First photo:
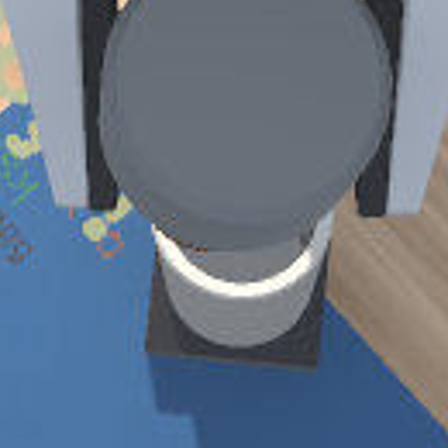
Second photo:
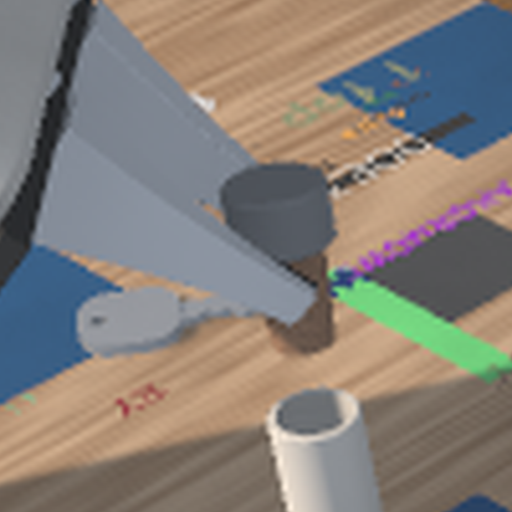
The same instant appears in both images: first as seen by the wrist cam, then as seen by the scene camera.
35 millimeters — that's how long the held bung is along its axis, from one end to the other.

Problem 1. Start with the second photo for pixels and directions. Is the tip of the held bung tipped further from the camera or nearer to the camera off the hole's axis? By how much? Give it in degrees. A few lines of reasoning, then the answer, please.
If it were straight, the held bung would be seen about 58° from end-on
It's seen about 64° from end-on
Its top leans 64 - 58 = 6° further from the camera, so its tip points nearer to the camera
So: 6° nearer
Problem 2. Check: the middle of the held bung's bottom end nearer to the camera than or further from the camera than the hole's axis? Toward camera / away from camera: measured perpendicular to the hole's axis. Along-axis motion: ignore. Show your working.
Tip at (304, 341), hole at (314, 413)
Gap along the axis ≈ 19.7 mm
Pushed straight in, it lands at (321, 421)
Its miss has a component of 10.1 px nearer to the camera
Scale that way ≈ 2.71 px/mm
Offset = 10.1 / 2.71 = 3.7 mm
So: Nearer
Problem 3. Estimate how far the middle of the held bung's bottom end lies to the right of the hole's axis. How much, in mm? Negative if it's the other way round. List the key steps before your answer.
Tip at (304, 341), hole at (314, 413)
Gap along the axis ≈ 19.7 mm
Pushed straight in, it lands at (321, 421)
Its miss has a component of 5.6 px to the right
Scale that way ≈ 4.92 px/mm
Offset = 5.6 / 4.92 = 1.1 mm
So: 1.1
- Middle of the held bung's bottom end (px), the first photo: (206, 184)
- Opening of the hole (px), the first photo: (242, 208)
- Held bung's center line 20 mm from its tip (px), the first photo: (228, 129)
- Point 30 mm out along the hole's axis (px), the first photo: (245, 138)
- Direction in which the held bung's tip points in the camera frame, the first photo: [-0.09, 0.10, 0.99]
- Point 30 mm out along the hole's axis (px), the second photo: (287, 289)
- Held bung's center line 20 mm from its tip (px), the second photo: (286, 251)
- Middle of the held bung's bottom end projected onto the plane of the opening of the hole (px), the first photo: (209, 224)
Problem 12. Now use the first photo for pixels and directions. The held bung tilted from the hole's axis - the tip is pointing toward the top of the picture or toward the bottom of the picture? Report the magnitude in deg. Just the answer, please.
0°
